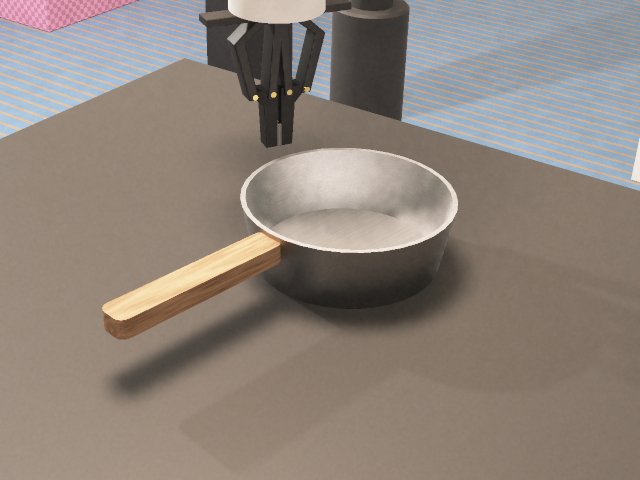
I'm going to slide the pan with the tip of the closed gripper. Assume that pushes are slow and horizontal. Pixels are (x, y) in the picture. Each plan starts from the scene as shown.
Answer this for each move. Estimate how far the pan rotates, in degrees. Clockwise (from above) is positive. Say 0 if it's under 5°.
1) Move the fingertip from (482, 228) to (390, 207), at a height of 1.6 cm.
-29
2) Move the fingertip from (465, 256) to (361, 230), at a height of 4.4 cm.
17
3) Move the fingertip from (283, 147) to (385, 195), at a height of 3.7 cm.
28
